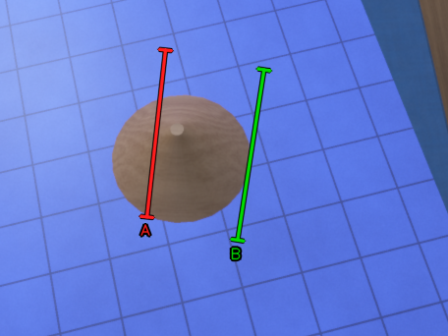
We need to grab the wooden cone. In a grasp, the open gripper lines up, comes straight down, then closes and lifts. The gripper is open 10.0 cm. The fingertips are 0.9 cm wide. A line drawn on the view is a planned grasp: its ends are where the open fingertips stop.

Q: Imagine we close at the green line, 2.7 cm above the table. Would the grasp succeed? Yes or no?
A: No
